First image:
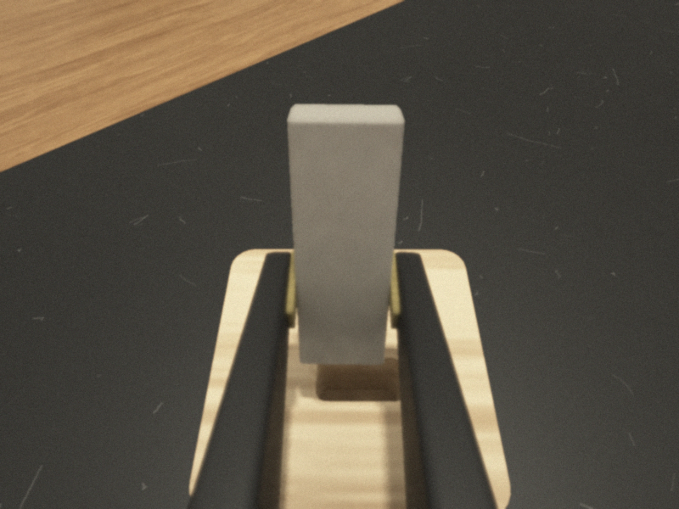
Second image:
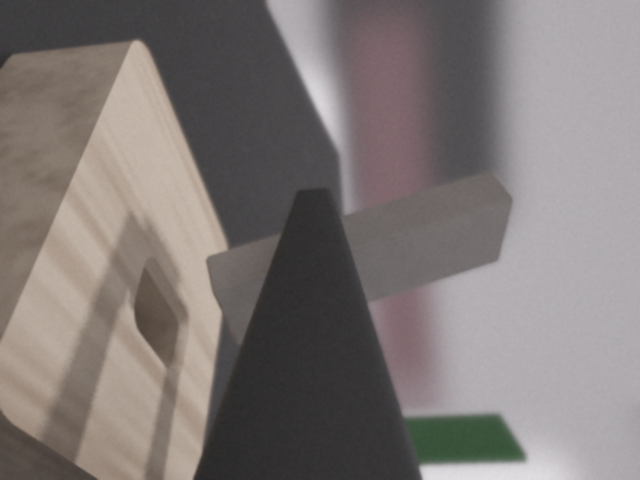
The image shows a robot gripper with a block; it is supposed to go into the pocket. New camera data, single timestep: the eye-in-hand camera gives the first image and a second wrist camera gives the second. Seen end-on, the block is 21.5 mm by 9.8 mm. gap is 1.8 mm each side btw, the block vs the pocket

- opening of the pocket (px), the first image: [360, 375]
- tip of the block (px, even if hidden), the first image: [341, 352]
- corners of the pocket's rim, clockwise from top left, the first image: [316, 354], [402, 354], [406, 398], [314, 398]
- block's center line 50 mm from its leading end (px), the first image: [344, 174]
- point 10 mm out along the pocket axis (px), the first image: [361, 359]
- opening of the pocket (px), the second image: [165, 319]
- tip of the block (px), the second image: [221, 303]
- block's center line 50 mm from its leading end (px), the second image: [442, 234]
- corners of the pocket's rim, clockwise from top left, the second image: [150, 260], [187, 322], [178, 373], [135, 315]
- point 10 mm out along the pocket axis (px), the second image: [209, 316]
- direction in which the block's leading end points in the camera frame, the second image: [-0.95, 0.29, -0.11]
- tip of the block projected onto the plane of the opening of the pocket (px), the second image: [156, 307]
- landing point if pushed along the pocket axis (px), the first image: [341, 376]
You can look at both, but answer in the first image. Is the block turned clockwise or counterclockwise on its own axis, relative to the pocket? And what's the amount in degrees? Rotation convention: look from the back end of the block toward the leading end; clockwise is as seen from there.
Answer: 0 degrees
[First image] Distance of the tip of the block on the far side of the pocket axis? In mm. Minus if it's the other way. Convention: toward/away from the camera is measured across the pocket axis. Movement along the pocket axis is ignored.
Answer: 0
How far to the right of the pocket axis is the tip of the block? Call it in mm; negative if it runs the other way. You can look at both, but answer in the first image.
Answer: -5
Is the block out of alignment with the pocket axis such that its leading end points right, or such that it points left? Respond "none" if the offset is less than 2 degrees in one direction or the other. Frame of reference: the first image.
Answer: none
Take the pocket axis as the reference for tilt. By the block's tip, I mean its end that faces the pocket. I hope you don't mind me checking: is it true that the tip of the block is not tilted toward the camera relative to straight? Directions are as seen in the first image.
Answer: No
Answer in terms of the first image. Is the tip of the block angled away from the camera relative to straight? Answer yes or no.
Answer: no
